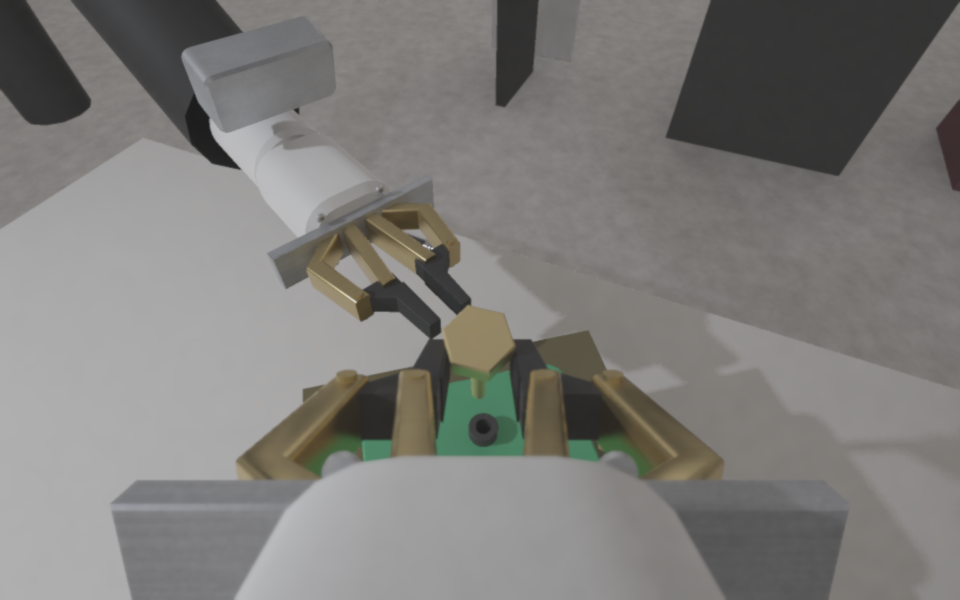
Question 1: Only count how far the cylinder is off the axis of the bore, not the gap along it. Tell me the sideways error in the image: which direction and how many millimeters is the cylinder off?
Left, 1 mm
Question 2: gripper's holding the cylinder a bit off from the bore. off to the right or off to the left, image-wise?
to the left
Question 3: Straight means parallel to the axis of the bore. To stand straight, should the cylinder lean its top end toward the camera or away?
away
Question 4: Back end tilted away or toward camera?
toward
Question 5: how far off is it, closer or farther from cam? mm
farther, 7 mm
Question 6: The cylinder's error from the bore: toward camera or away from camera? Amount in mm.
Away from camera, 7 mm.
